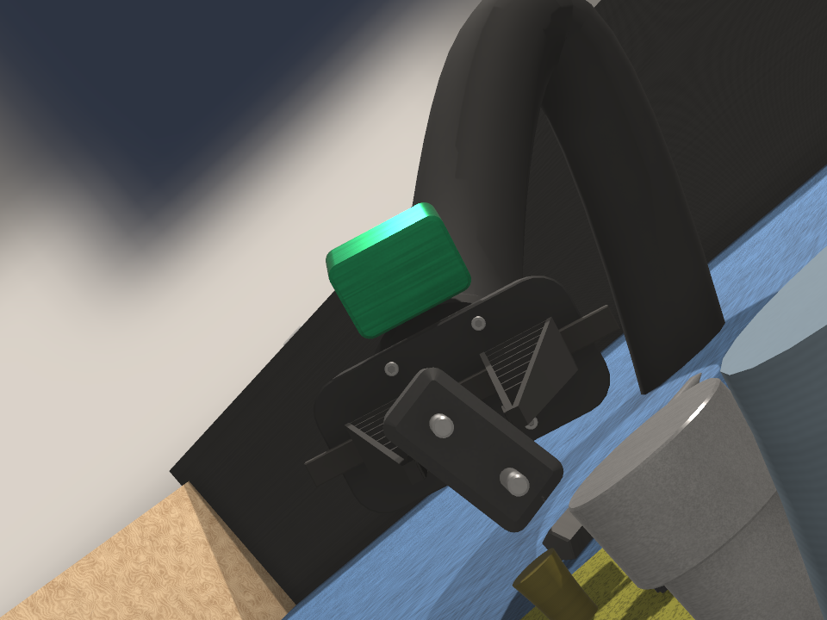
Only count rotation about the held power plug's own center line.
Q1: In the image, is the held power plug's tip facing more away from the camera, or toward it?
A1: toward

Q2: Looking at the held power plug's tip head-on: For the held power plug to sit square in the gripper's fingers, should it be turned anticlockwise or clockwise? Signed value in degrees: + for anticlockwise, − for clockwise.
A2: -25
